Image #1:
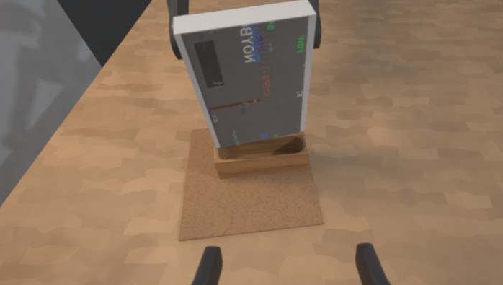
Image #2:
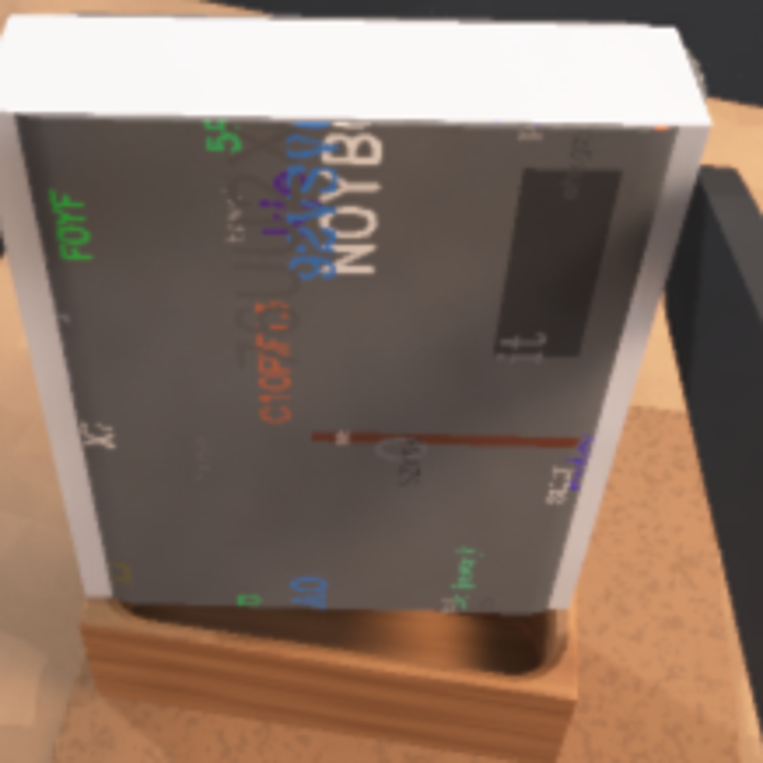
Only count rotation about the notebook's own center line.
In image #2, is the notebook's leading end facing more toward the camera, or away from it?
away

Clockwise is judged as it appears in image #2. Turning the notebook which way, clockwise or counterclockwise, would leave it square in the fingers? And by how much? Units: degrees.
7.2° clockwise

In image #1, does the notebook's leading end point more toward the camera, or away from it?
away
